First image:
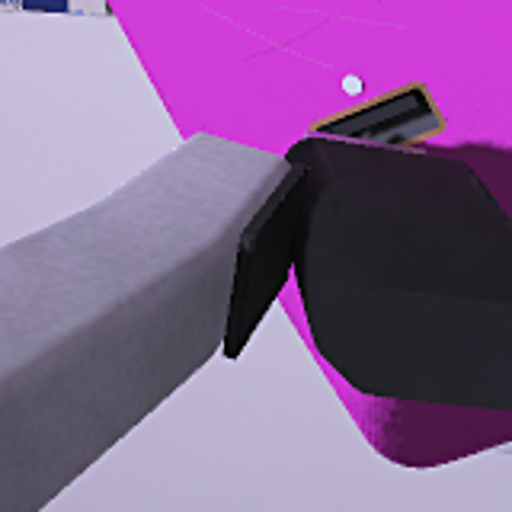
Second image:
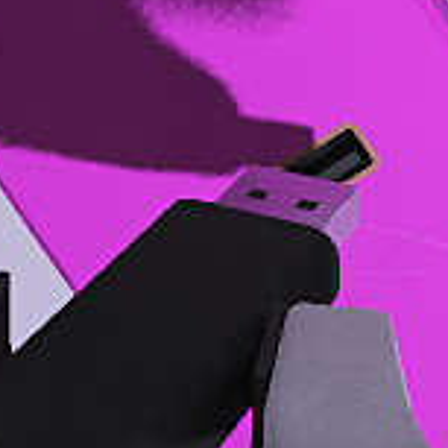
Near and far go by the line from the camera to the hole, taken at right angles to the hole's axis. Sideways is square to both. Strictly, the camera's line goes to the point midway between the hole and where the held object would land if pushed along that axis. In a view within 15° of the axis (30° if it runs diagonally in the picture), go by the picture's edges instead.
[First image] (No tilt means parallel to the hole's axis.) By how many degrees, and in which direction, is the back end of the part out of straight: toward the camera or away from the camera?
17.8°, toward the camera
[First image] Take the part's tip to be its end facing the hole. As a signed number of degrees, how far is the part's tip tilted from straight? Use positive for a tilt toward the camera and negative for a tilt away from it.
-17.8°
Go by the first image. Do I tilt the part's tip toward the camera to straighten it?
Yes.
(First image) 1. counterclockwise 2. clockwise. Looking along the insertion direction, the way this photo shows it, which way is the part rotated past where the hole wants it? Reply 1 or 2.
2
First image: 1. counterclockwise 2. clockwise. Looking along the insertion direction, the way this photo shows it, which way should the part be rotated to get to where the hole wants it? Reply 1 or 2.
1
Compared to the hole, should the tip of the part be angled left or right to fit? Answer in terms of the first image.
Right.
